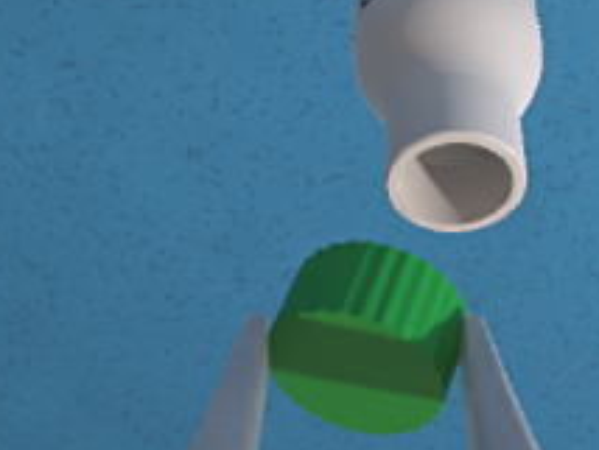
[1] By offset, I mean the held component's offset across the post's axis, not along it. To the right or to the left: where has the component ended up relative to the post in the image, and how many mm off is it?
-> To the left, 10 mm

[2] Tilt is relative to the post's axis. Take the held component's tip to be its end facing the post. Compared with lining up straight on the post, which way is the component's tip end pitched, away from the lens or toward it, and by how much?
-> Away from the lens, 2°

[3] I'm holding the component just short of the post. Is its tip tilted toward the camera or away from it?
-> Away from the camera.

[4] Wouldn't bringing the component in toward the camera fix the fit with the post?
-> Yes

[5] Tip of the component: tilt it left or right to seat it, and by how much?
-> Left by 16°

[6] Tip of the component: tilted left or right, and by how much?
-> Right by 16°
